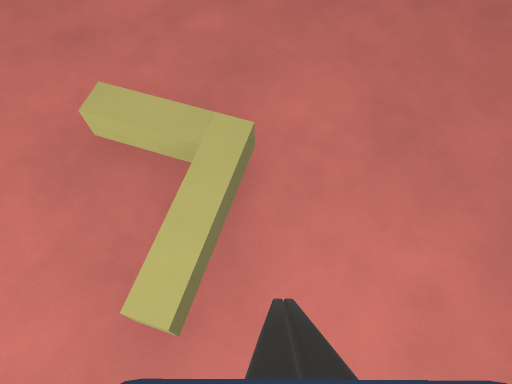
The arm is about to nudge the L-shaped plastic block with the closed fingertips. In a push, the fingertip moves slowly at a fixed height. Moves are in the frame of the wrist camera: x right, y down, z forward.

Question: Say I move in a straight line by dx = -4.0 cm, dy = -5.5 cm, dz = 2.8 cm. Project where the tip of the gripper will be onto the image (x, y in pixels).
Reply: (201, 183)

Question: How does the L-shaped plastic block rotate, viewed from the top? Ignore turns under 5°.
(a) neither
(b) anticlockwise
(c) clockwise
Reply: a
